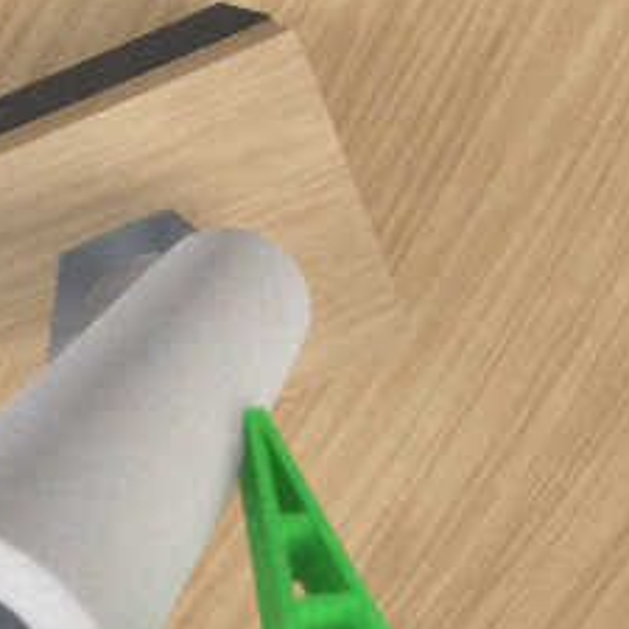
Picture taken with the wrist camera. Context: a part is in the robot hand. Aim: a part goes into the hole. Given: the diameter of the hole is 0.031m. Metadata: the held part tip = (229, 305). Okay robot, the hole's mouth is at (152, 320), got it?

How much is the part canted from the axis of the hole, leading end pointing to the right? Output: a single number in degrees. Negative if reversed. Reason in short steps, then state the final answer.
Leading end at (229, 305)
50 mm back along its center line: (146, 420)
If it were straight, that would be at (279, 421)
The difference has a component of 127.2 px to the left
At about 7.25 px/mm, that's 127.2 / 7.25 = 17.5 mm
Its tail end leans asin(17.5 / 50) = 20° that way, so its leading end points to the right
So: 20

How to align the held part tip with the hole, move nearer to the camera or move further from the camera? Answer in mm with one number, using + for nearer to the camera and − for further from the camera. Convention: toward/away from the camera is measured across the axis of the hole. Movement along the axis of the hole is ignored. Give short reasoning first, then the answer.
Leading end at (229, 305), hole at (152, 320)
Gap along the axis ≈ 32.9 mm
Pushed straight in, it lands at (207, 256)
Its miss has a component of 45.1 px nearer to the camera
Scale that way ≈ 4.33 px/mm
Offset = 45.1 / 4.33 = 10.4 mm
So: -10.4
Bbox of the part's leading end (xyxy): [150, 227, 310, 380]
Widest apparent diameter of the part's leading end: 163 px
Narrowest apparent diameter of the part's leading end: 150 px
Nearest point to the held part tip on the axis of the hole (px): (164, 379)
